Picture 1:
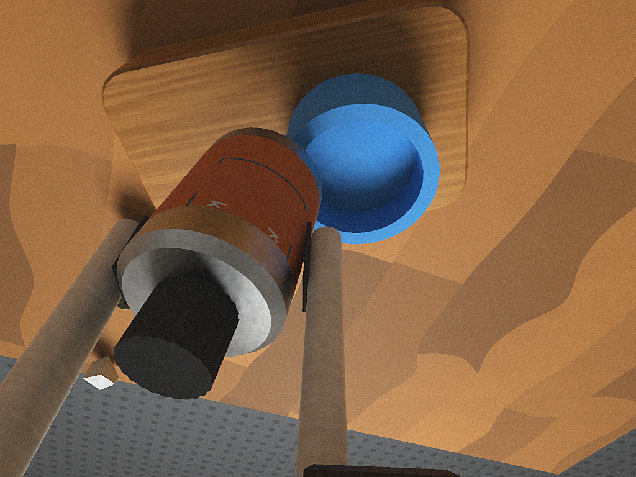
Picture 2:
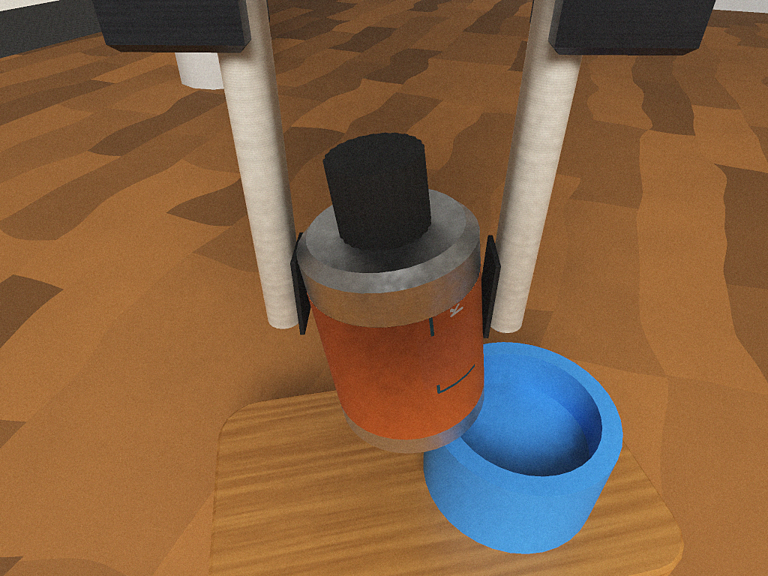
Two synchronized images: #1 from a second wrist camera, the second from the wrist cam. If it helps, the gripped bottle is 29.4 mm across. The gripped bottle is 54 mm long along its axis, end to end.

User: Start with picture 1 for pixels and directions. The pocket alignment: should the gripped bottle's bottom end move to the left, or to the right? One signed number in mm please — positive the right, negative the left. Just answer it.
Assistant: 23.2
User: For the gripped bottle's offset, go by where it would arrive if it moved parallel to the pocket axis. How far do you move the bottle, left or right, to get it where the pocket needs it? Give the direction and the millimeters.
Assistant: 23.2 mm right
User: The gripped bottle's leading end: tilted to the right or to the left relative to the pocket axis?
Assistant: Right
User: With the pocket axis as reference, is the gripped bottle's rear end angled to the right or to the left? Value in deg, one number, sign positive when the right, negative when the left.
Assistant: -9
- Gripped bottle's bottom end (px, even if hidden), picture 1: [264, 181]
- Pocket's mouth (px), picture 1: [358, 182]
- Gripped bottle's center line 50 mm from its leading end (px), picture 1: [175, 347]
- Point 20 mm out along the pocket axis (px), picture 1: [364, 230]
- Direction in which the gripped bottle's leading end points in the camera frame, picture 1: [0.17, -0.60, 0.78]
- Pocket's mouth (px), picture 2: [523, 407]
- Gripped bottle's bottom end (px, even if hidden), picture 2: [412, 397]
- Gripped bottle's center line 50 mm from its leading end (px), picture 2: [377, 178]
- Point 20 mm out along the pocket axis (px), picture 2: [542, 338]
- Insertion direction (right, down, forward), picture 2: [-0.01, 0.79, 0.62]
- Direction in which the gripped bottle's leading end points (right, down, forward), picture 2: [0.14, 0.78, 0.61]
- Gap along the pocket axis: 2.0 mm
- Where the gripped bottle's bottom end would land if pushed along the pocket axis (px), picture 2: [412, 403]
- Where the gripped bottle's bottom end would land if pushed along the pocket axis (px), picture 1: [265, 177]
